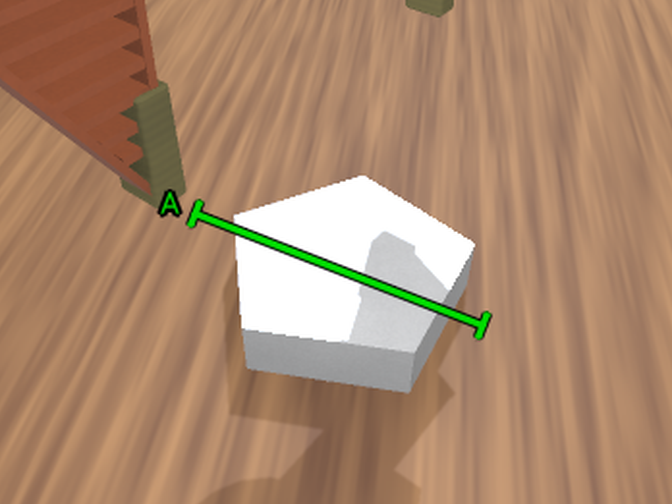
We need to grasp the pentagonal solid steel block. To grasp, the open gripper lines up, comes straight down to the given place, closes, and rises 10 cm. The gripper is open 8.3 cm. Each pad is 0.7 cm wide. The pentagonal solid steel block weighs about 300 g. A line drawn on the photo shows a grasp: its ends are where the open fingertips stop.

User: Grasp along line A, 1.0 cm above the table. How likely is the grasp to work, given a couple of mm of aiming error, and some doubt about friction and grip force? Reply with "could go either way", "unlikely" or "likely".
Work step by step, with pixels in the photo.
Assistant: Open fingertips: (195, 213) and (482, 325)
Way in: clear.
The fingers overlap it by 0.5 cm from their tips.
Width at the pads: 5.9 cm
Once gripped, the pads press on it head-on.
Weight: about 300 g
Center of mass: (344, 277), 0.3 cm horizontally from the middle of where it's gripped
The pads can hold that.
Answer: likely
